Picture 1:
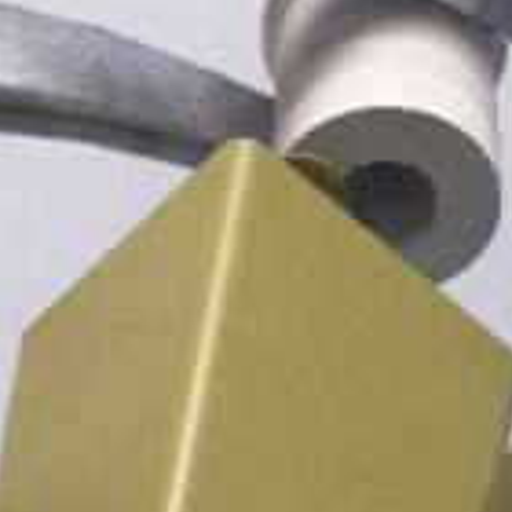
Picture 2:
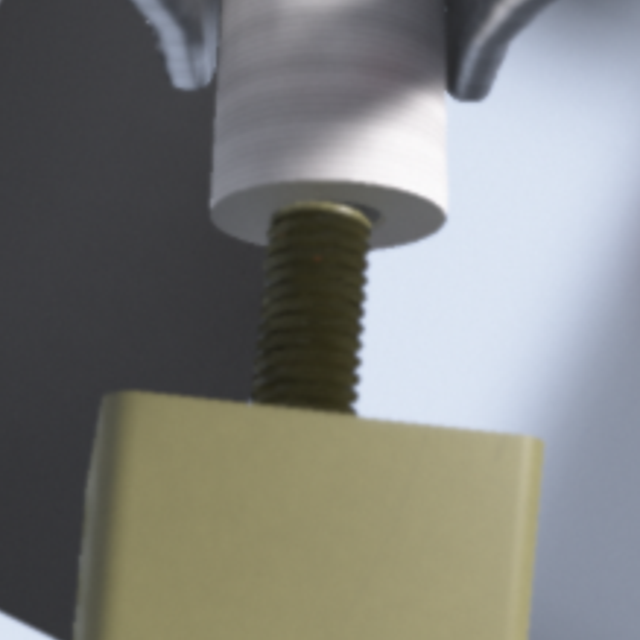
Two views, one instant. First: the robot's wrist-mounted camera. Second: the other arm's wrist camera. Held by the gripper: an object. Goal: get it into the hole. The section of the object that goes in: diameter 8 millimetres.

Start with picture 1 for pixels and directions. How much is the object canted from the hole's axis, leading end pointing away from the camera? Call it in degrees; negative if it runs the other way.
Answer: 0
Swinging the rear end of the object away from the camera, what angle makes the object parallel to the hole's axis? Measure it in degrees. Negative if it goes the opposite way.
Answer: 0
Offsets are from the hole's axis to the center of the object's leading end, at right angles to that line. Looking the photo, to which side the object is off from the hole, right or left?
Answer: Left
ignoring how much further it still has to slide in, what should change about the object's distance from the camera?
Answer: make it farther
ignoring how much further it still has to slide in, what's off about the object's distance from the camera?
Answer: it's too close
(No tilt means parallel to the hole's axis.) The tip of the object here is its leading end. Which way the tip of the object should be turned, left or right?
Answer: It should be turned to the left.
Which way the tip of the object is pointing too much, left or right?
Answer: It points too much to the right.
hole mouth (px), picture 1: (386, 205)
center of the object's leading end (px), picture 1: (303, 192)
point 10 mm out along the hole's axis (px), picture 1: (386, 288)
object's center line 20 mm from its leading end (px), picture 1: (267, 367)
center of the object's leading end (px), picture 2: (320, 222)
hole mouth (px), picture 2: (329, 218)
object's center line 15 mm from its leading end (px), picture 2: (303, 414)
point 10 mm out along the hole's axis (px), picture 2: (326, 339)
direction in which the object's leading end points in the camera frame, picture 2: [0.03, -0.89, 0.45]
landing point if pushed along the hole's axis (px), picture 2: (321, 188)
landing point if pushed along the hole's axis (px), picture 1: (304, 170)
